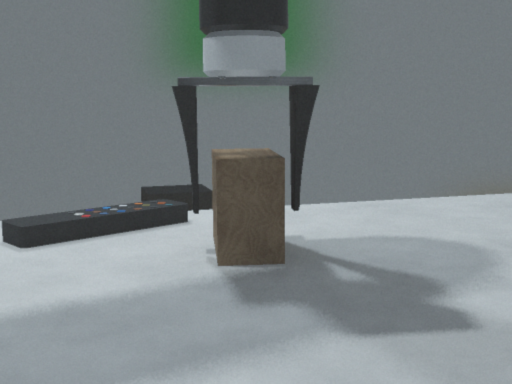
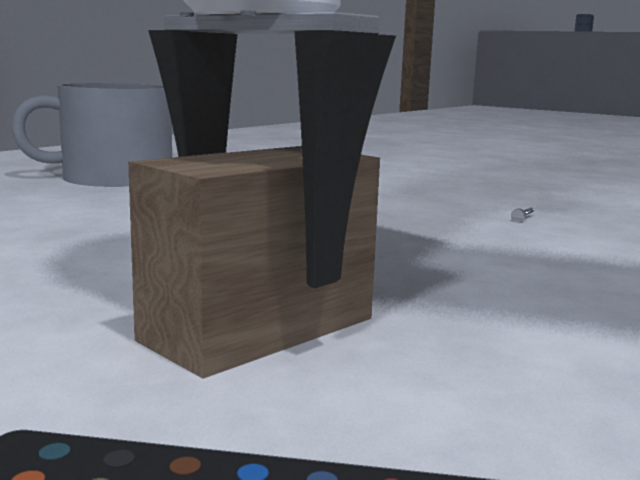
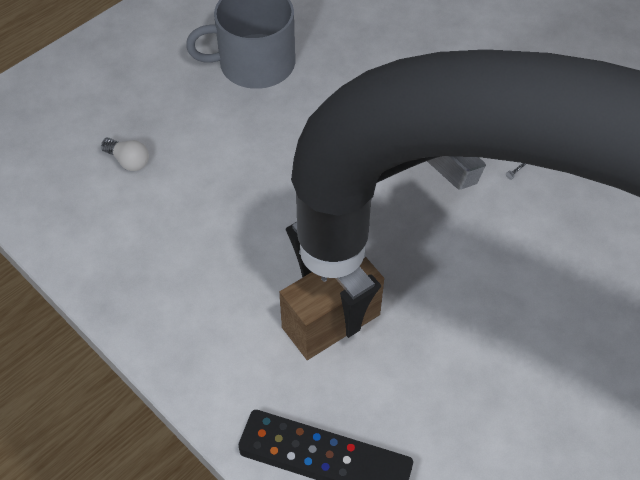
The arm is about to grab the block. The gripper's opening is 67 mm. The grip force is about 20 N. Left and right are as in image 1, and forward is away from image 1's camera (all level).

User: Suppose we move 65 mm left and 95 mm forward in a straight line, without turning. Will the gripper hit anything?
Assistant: Yes.
